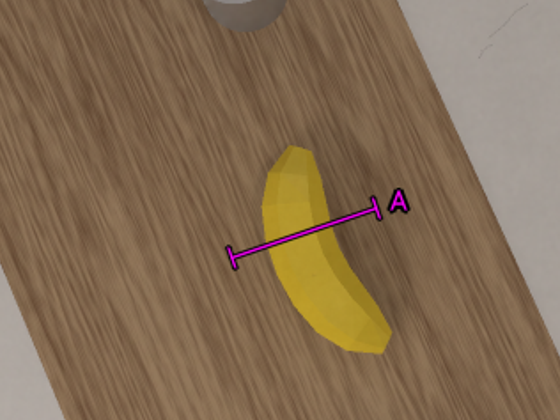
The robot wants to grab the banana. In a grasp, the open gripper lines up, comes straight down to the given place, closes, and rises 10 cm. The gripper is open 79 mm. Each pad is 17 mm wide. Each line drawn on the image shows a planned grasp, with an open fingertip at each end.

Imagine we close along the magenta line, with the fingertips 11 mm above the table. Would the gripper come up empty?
No.
